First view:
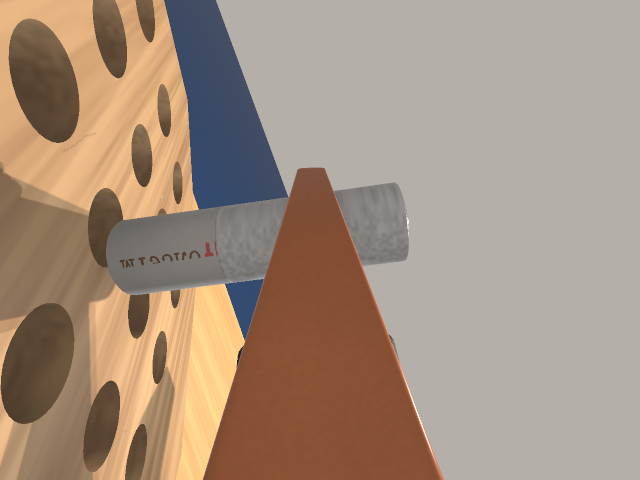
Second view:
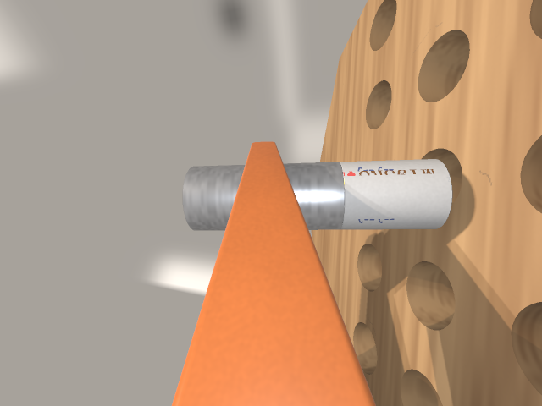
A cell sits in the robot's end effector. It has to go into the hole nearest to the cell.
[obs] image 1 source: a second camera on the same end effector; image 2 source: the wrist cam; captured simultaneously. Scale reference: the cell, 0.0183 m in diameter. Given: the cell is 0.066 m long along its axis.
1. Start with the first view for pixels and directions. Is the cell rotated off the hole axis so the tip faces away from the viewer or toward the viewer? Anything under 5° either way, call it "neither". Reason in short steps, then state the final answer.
If it were straight, the cell would be seen about 71° from end-on
It's seen about 57° from end-on
Its back end leans 71 - 57 = 14° toward the viewer, so its tip points away from the viewer
Answer: Away
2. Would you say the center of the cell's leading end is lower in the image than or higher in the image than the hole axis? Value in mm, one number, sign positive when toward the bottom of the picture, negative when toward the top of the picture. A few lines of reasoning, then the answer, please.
Tip at [131, 257], hole at [107, 227]
Gap along the axis ≈ 4.8 mm
Pushed straight in, it lands at [109, 257]
Its miss has a component of 29.3 px toward the bottom of the picture
Scale that way ≈ 4.2 px/mm
Offset = 29.3 / 4.2 = 7.0 mm
Answer: 7.0
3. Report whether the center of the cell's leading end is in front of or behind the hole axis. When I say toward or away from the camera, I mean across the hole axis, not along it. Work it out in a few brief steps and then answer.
The first view: tip at [131, 257], hole at [107, 227]
The second view: tip at [434, 194], hole at [434, 181]
Let g be the gap along the axis, d the offset away from the first view's camera, and s the offset downward in the first view
s ≈ 7.0 mm
In the first view it looks 4.8 mm out along the axis: 0.93 g + 0.37 d - 0.02 s = 4.8
In the second view it looks 3.3 mm across the axis (down is positive): -0.78 d + 0.62 s = 3.3
Solving: g = 4.8 mm, d = 1.3 mm
Answer: Behind
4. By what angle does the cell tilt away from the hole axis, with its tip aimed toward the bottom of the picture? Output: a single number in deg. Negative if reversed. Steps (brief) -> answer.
Tip at [131, 257]
50 mm back along its center line: [336, 230]
If it were straight, that would be at [332, 258]
The difference has a component of 28.0 px toward the top of the picture
At about 3.95 px/mm, that's 28.0 / 3.95 = 7.1 mm
Its back end leans asin(7.1 / 50) = 8° that way, so its tip points toward the bottom of the picture
Answer: 8
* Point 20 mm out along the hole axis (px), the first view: [197, 229]
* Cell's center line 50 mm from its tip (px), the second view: [246, 197]
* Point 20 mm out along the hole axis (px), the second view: [370, 176]
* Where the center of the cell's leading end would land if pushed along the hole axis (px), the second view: [450, 195]
